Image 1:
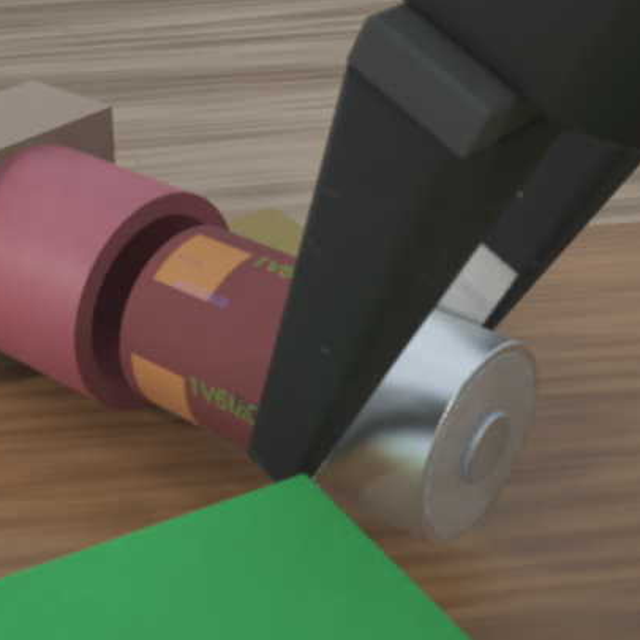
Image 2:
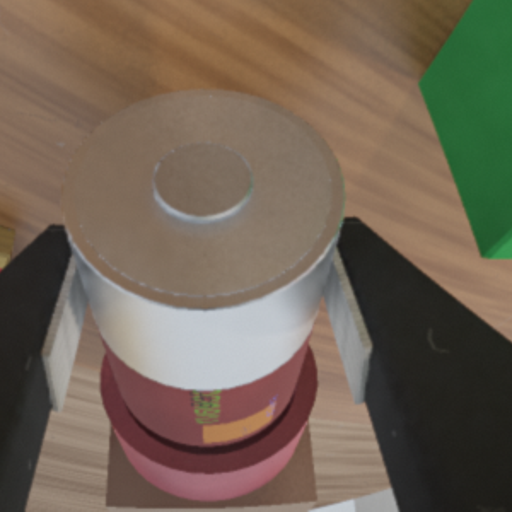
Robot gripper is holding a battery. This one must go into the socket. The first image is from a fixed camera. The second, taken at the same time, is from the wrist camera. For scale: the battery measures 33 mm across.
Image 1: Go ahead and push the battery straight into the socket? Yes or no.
Yes. It's lined up and straight, so guide it straight in.
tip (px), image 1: (184, 314)
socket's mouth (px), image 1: (159, 304)
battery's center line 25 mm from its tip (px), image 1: (294, 362)
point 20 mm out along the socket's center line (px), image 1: (243, 341)
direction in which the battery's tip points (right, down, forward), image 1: [-0.74, -0.35, 0.57]
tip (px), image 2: (207, 367)
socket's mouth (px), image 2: (208, 377)
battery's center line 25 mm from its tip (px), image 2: (205, 314)
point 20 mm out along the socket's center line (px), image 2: (208, 339)
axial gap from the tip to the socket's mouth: 5.9 mm
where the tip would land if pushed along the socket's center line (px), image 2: (207, 377)
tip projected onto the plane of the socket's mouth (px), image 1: (160, 303)
